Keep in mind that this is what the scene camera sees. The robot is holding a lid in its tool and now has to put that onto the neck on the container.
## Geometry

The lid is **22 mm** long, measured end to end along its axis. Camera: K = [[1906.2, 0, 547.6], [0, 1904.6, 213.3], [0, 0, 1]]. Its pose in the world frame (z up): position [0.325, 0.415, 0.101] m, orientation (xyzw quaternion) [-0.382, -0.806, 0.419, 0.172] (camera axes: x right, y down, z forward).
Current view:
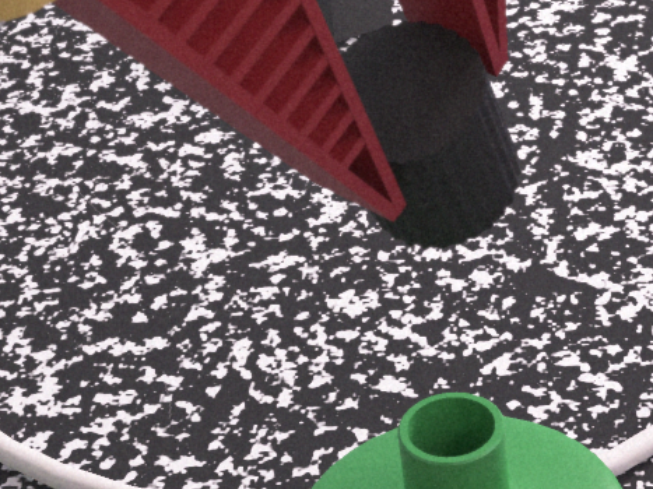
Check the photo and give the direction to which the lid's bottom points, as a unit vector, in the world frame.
[-0.40, -0.15, -0.90]

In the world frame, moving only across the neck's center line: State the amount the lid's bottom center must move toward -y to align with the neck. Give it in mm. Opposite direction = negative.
-1.8

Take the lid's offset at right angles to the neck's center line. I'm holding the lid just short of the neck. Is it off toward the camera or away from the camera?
It's off away from the camera.

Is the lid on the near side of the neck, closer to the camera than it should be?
No

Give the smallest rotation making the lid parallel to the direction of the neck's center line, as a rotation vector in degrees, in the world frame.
[9, -24, 0]

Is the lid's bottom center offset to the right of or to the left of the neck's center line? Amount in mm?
2.2 mm right

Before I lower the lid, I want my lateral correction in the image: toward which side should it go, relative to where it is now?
The left.

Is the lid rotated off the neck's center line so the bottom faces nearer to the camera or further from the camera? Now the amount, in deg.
23° further

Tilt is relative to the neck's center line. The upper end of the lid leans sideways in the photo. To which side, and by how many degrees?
Left, 11°

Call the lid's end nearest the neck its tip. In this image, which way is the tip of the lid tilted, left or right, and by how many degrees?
Right, 11 degrees

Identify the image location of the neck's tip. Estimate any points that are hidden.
(451,426)

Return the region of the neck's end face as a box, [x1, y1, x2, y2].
[397, 391, 504, 463]

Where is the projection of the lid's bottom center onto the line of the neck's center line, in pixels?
(428,200)

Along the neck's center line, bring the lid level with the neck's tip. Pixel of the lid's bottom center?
(464,404)
